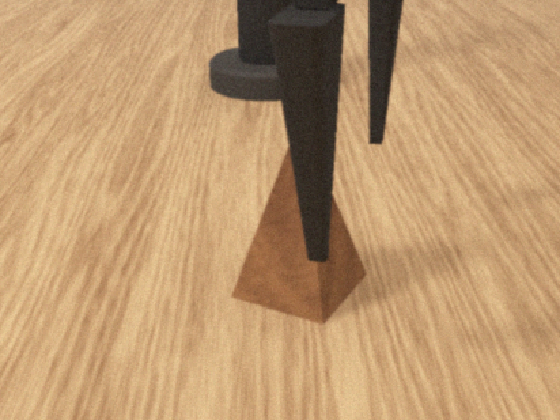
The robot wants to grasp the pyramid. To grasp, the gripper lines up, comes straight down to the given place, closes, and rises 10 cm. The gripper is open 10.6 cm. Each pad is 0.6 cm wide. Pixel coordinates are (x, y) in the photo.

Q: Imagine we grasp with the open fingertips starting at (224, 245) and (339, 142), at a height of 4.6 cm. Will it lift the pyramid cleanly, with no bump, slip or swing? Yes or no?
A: Yes
